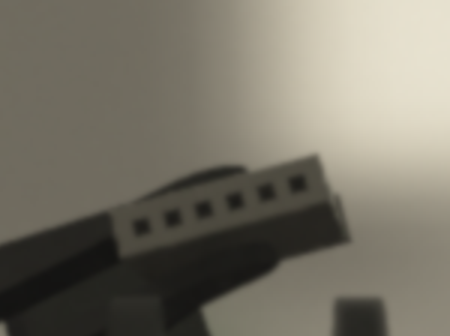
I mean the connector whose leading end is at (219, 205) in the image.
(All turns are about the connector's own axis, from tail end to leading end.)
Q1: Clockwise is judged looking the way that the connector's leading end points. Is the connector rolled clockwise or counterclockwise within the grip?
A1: counterclockwise
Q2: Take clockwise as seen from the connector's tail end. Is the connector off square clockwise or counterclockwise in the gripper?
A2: counterclockwise
